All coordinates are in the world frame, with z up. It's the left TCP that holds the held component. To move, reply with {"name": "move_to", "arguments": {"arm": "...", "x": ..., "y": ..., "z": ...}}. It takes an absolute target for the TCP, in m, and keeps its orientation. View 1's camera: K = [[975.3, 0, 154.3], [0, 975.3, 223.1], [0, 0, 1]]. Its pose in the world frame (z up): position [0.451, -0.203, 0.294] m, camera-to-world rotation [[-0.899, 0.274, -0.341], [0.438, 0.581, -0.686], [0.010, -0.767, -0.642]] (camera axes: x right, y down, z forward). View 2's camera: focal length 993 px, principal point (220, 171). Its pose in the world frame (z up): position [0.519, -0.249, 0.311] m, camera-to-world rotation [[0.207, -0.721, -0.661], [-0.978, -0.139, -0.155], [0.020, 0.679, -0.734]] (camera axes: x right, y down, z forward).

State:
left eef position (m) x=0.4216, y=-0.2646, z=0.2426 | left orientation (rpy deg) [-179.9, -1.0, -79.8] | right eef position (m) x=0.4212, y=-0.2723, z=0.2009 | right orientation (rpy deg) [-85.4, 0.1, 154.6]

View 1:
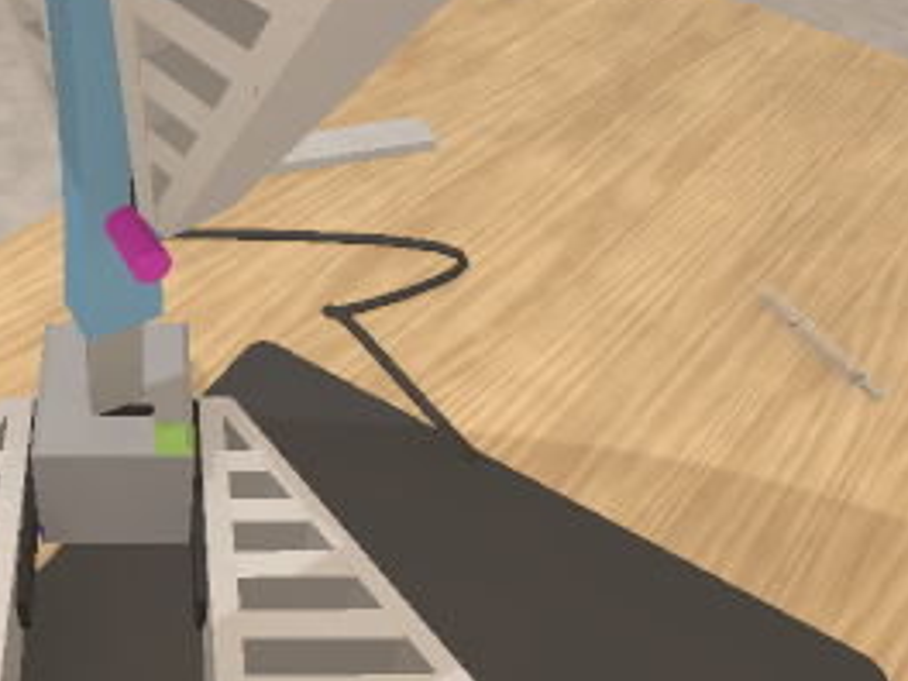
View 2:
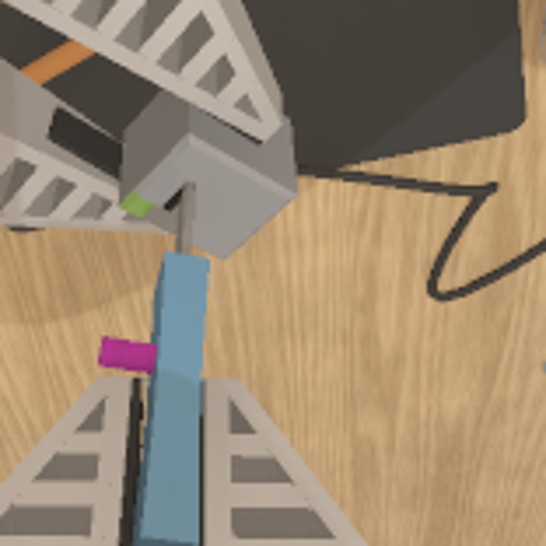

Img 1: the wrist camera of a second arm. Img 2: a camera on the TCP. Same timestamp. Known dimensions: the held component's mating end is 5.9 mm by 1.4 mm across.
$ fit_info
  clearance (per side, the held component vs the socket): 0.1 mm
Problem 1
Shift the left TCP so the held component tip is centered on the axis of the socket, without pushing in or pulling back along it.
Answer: {"name": "move_to", "arguments": {"arm": "left", "x": 0.4209, "y": -0.2635, "z": 0.2426}}
